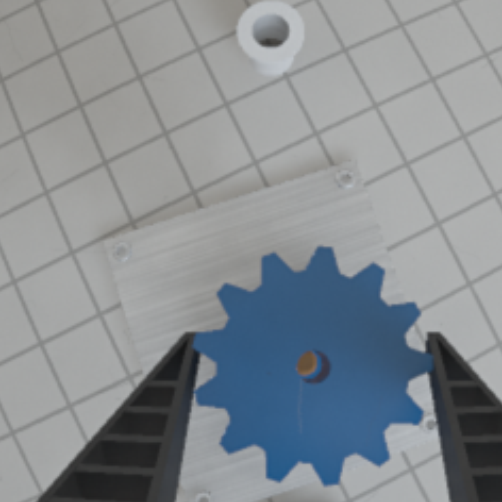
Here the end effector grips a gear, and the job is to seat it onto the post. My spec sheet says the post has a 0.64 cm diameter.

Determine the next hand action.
It's lined up and straight, so push it straight on.
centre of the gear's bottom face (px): (306, 364)
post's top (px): (304, 362)
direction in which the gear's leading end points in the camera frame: [-0.08, 0.17, 0.98]
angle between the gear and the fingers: 36°
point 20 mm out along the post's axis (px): (308, 364)
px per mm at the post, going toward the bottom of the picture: 4.1
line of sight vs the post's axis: 3°

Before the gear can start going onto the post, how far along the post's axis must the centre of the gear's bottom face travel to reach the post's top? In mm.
Hard to tell when looking along the axis: about 9 to 29 mm. A look from the side would settle it.
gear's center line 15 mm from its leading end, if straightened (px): (310, 366)
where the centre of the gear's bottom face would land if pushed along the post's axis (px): (304, 362)
